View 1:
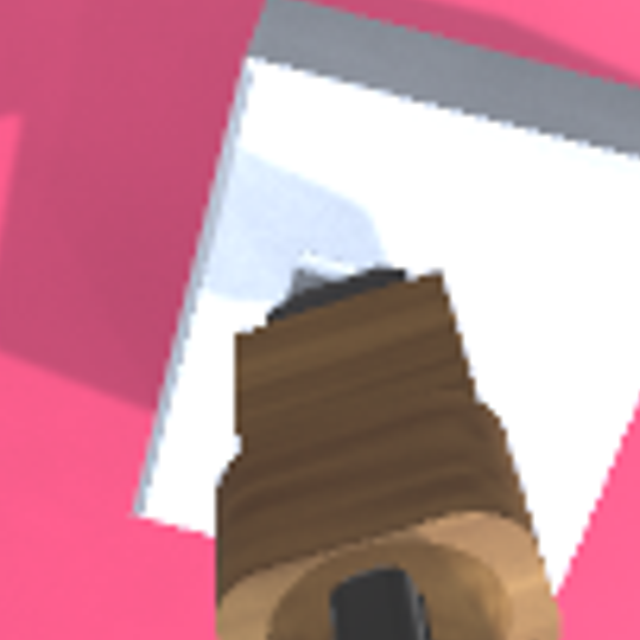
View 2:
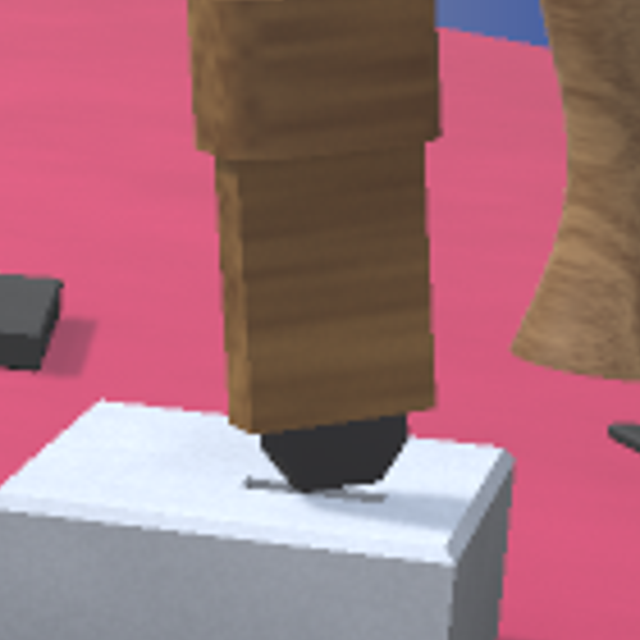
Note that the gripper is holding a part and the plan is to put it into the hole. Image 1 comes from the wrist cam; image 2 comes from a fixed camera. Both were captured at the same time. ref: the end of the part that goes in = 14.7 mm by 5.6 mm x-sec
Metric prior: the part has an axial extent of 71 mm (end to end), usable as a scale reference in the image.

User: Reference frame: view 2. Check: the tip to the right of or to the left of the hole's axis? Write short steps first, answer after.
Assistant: Tip at (336,485), hole at (315,489)
Gap along the axis ≈ 0.8 mm
Pushed straight in, it lands at (336,492)
Its miss has a component of 21.1 px to the right
Scale that way ≈ 9.43 px/mm
Offset = 21.1 / 9.43 = 2.2 mm
Answer: Right
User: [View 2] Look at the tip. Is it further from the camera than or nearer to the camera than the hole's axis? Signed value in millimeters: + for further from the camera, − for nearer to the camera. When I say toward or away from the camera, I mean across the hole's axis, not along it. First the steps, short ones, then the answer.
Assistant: View 2: tip at (336,485), hole at (315,489)
View 1: tip at (341,292), hole at (363,295)
Let g be the gap along the axis, d the offset away from view 2's camera, and s the offset to the right in view 2
s ≈ 2.2 mm
In view 2 it looks 0.7 mm out along the axis: 0.98 g + 0.21 d = 0.7
In view 1 it looks 0.0 mm out along the axis: 0.48 g + 0.88 d - 0.02 s = 0.0
Solving: g = 0.8 mm, d = -0.4 mm
Answer: -0.4
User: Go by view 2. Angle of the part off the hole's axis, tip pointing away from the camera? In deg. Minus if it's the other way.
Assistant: 1
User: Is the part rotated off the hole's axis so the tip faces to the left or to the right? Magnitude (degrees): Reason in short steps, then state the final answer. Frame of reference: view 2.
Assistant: Tip at (336,485)
50 mm back along its center line: (312,15)
If it were straight, that would be at (380,15)
The difference has a component of 67.8 px to the left
At about 9.65 px/mm, that's 67.8 / 9.65 = 7.0 mm
Its back end leans asin(7.0 / 50) = 8° that way, so its tip points to the right
Answer: 8 degrees right
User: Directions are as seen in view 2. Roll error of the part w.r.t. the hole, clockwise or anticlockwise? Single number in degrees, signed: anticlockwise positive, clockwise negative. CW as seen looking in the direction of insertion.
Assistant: 32
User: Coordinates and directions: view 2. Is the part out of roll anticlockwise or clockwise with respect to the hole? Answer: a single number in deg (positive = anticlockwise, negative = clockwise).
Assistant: 32
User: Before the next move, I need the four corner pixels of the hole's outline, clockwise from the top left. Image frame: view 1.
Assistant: (299,253), (440,289), (425,336), (286,301)
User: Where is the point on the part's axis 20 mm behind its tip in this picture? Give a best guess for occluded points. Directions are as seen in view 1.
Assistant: (356,396)
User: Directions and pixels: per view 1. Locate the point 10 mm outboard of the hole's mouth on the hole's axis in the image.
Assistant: (356,344)
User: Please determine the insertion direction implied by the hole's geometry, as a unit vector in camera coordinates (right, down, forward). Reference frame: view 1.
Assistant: [0.14, -0.27, 0.95]
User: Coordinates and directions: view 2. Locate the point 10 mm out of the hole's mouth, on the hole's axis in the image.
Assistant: (323,397)
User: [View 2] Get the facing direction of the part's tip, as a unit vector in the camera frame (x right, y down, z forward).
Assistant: [0.06, 0.97, 0.21]
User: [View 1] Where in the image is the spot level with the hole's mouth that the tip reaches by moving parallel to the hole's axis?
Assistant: (342,289)
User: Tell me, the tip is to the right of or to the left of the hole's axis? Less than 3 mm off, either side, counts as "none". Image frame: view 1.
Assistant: none
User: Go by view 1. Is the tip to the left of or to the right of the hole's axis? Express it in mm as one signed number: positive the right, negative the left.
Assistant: -2.2
